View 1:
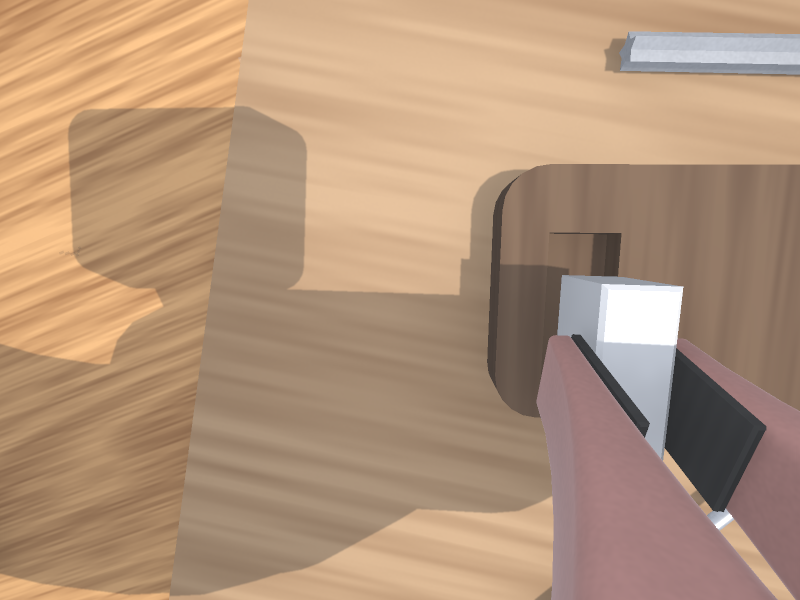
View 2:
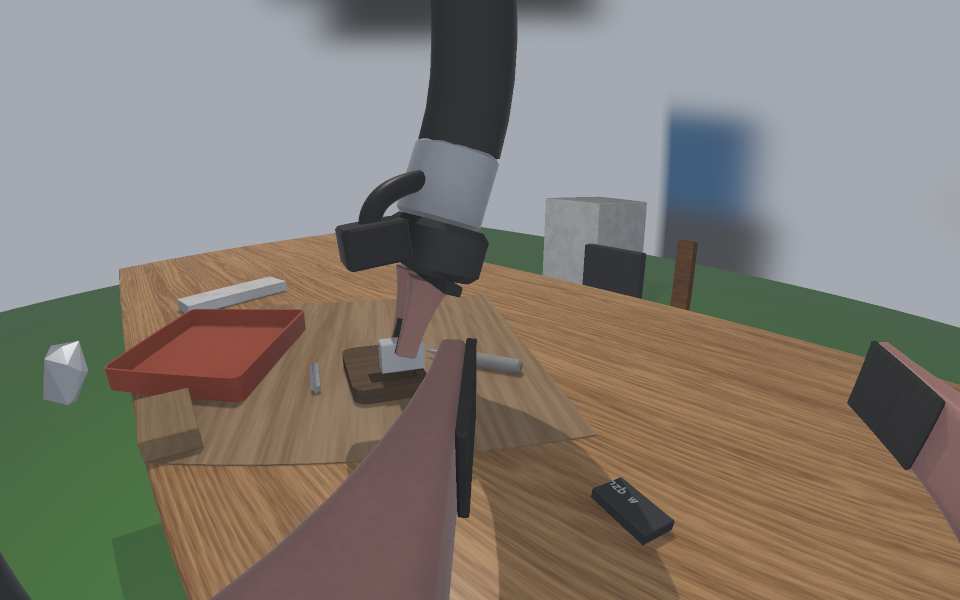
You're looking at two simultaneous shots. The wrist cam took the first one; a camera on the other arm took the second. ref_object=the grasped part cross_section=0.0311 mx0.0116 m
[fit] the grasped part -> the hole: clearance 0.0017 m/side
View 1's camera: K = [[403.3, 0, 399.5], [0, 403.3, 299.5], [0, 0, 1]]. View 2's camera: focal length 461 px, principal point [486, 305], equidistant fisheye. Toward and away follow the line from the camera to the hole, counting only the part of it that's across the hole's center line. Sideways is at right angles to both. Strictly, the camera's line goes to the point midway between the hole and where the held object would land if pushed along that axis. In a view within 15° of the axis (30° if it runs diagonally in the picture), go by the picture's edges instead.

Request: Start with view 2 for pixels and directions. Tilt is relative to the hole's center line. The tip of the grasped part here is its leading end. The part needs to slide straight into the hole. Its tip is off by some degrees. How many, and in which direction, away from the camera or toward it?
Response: 3.0 degrees, away from the camera.
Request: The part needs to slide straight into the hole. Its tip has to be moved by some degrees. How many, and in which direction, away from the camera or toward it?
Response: 3.0 degrees, toward the camera.
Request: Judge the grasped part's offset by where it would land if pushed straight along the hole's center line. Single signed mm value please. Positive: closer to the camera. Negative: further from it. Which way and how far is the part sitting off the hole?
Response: -0.9
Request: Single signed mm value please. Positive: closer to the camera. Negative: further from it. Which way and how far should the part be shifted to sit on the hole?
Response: 0.9
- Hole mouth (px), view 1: [579, 312]
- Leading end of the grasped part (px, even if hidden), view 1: [584, 350]
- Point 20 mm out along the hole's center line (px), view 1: [625, 331]
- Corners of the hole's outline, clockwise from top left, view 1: [549, 232], [621, 233], [608, 390], [540, 388]
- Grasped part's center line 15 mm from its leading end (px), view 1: [614, 372]
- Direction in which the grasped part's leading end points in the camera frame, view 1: [0.11, -0.13, 0.99]
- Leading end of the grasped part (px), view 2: [402, 367]
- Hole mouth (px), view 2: [392, 375]
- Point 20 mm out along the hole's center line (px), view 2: [391, 349]
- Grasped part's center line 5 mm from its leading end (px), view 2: [401, 361]
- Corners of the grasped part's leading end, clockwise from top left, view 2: [381, 367], [420, 362], [423, 368], [383, 373]
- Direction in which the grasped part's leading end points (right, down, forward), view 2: [-0.04, 0.94, 0.34]
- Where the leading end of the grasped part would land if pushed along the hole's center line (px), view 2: [402, 374]
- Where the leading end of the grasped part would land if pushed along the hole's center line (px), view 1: [575, 344]
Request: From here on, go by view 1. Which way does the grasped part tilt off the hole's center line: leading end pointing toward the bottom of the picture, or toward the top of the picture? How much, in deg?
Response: 1.5 degrees up
